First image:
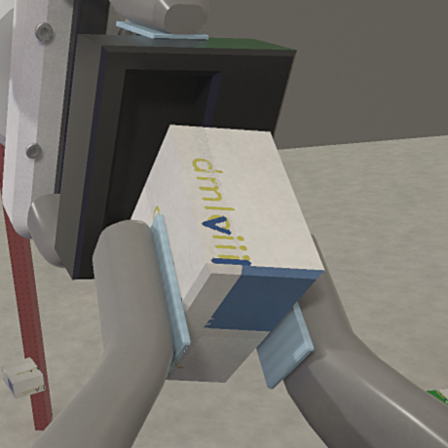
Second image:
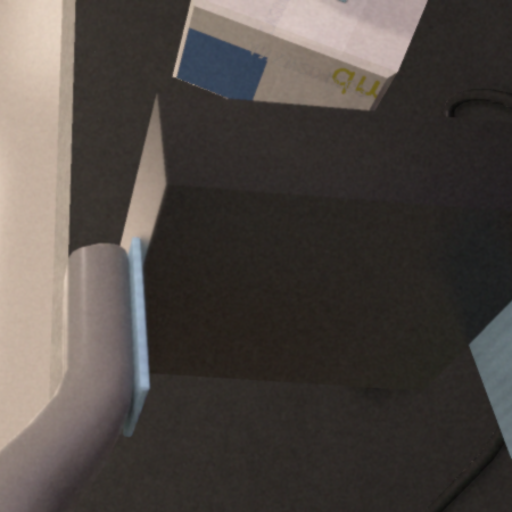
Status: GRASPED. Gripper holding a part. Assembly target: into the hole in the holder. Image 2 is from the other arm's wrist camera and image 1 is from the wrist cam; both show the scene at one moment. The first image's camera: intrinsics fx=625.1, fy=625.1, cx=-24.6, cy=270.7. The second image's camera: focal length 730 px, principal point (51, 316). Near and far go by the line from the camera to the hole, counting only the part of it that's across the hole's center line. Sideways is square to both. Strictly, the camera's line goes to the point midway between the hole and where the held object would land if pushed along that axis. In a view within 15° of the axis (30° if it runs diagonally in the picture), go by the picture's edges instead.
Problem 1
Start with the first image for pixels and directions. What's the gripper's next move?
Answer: Swing the part's tail end 8 degrees to the right and 26 degrees toward the top of the picture, pivoting on its leading end. Shift the part 3.3 mm to the right. Then push it straight in.

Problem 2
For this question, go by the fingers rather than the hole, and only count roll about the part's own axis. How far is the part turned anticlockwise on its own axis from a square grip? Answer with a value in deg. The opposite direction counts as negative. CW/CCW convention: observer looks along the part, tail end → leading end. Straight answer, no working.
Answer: 0
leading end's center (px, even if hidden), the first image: (184, 195)
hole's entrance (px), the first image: (158, 160)
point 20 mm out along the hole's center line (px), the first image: (206, 197)
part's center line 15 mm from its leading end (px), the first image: (202, 269)
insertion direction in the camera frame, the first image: [-0.13, -0.46, 0.88]
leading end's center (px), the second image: (273, 77)
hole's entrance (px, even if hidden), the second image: (287, 186)
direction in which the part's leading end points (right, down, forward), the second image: [-0.47, 0.76, -0.45]
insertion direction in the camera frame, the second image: [-0.02, 0.81, -0.59]
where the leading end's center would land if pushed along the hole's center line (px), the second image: (295, 167)
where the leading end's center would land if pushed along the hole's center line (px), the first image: (141, 160)

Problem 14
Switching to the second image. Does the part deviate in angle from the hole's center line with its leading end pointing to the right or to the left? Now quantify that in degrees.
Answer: left, 26 degrees

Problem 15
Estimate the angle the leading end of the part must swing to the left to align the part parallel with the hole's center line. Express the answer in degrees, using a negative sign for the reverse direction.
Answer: -26

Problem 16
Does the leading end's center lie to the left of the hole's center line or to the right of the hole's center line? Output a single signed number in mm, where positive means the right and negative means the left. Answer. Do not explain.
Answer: +1.6

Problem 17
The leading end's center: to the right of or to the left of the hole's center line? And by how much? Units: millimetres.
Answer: right, 1.6 mm
